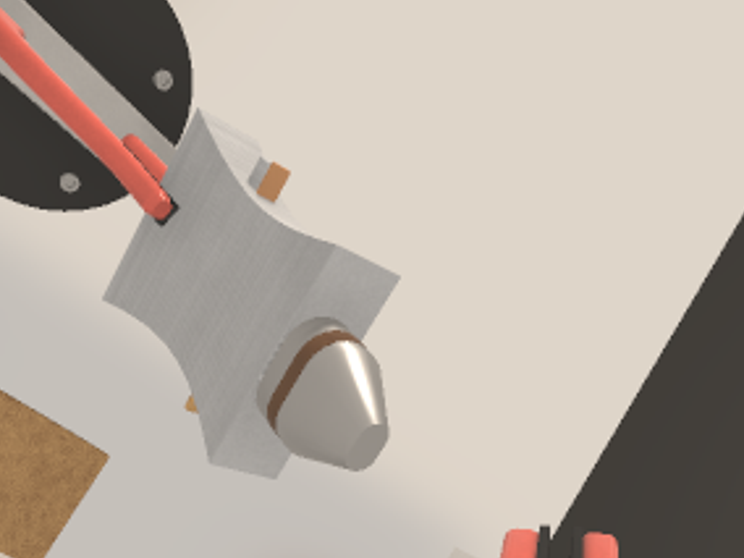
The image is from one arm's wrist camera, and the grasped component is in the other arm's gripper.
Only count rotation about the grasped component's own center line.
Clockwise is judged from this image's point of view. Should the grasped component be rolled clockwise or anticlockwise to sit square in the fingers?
Clockwise
